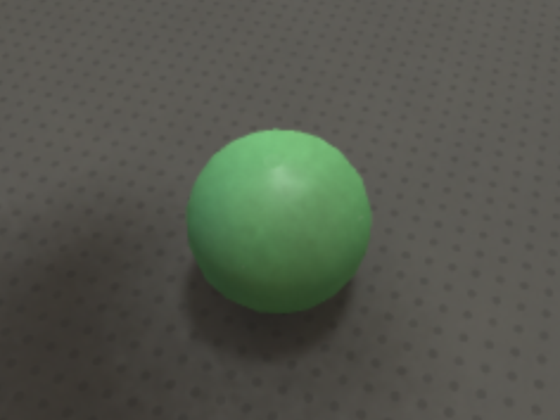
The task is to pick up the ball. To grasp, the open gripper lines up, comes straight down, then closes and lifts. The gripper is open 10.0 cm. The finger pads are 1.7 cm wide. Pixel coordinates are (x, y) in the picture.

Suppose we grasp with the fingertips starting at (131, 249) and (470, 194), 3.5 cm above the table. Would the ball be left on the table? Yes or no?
No
